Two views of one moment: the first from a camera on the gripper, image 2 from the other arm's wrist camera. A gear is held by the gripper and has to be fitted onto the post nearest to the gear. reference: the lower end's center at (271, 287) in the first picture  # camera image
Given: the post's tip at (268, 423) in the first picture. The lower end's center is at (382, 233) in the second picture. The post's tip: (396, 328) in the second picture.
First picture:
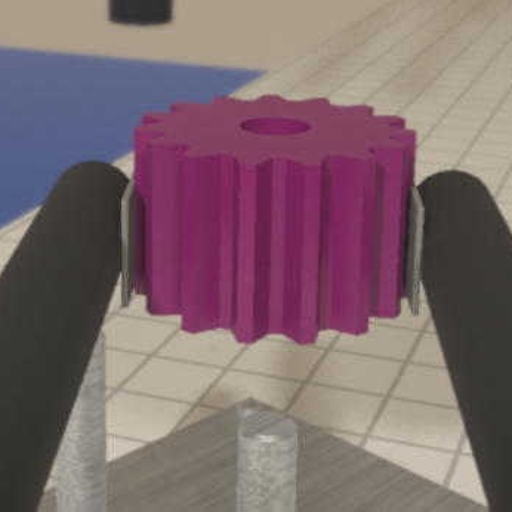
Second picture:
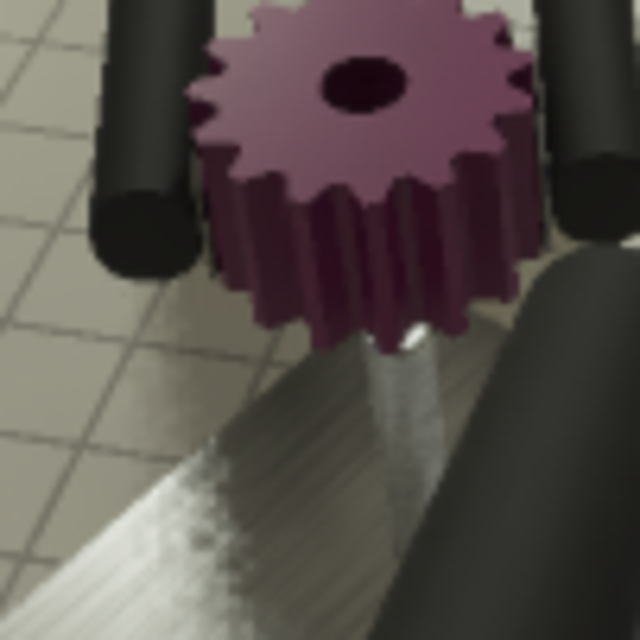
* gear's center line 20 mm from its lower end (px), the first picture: (274, 152)
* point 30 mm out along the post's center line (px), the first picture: (272, 224)
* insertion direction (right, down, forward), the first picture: [-0.02, 0.97, 0.22]
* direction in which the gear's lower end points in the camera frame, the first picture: [-0.02, 0.97, 0.22]
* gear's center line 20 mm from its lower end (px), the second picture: (366, 108)
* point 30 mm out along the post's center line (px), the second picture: (373, 152)
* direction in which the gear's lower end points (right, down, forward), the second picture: [-0.03, 0.74, 0.67]
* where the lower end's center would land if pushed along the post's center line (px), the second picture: (397, 345)
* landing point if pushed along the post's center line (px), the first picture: (268, 413)

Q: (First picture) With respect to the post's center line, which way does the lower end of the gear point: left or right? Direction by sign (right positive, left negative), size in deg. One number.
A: 0

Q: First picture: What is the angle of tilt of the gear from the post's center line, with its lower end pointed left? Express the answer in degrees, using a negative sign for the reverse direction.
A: 0

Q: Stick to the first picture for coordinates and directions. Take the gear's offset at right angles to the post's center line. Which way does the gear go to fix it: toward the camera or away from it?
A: Toward the camera, 3 mm.

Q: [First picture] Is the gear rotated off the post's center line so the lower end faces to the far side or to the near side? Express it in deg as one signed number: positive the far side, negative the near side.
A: 0
